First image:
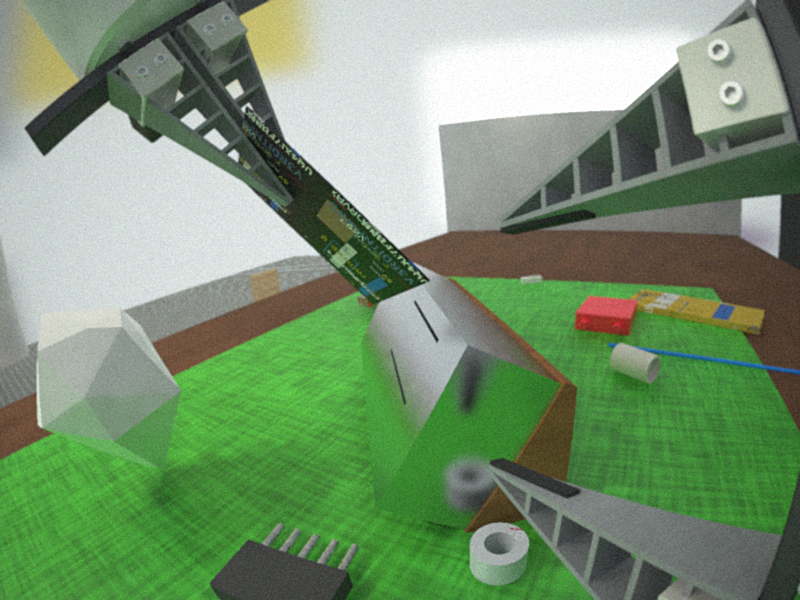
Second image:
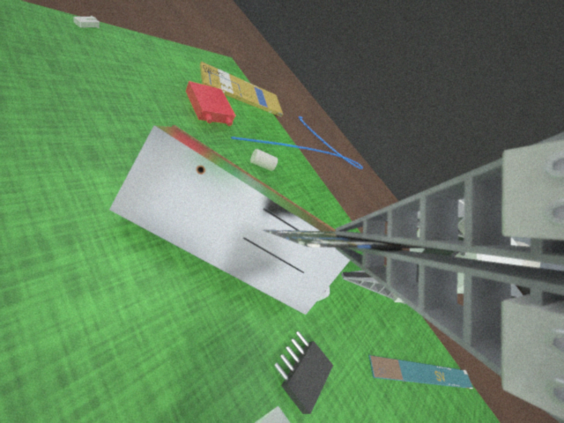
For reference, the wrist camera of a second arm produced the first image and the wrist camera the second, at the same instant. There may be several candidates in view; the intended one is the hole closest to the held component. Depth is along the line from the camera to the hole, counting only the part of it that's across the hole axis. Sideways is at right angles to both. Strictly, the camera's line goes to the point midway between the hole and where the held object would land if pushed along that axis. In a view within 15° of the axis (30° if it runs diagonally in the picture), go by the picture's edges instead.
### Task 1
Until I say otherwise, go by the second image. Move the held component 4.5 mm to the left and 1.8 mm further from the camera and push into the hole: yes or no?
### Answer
No. Tilt the held component's rear end 15 deg to the left and 14 deg further from the camera, pivoting on its leading end. Roll it 29 deg clockwise, as seen from its rear end. Then make that move, and guide it straight in.
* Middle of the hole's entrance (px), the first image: (424, 318)
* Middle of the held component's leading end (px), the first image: (397, 294)
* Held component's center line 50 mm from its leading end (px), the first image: (304, 205)
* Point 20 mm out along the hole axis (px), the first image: (379, 299)
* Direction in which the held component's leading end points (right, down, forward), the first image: [0.71, 0.67, 0.20]
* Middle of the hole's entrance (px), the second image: (294, 228)
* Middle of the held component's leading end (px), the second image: (303, 231)
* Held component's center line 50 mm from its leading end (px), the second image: (336, 237)
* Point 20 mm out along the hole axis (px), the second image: (299, 239)
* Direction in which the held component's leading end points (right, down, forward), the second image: [-0.21, 0.03, 0.98]
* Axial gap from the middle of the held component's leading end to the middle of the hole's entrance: 14.3 mm
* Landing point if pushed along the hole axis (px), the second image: (299, 223)
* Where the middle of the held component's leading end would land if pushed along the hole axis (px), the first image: (429, 308)
